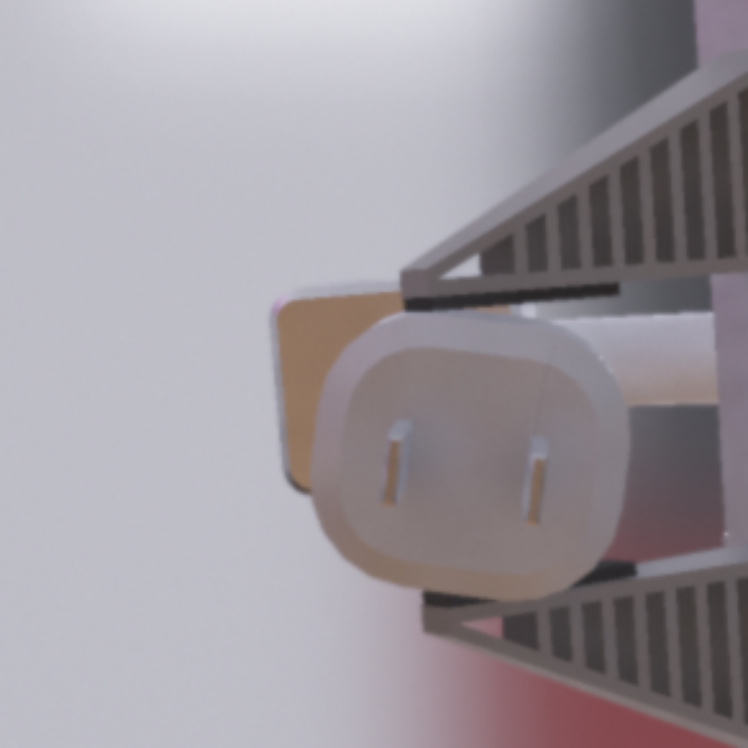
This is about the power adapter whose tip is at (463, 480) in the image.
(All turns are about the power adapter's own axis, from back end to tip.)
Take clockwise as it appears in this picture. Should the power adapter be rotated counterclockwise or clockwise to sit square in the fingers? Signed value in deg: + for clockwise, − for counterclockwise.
-10.7

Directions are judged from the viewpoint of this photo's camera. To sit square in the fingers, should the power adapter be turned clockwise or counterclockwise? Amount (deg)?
10.7° counterclockwise
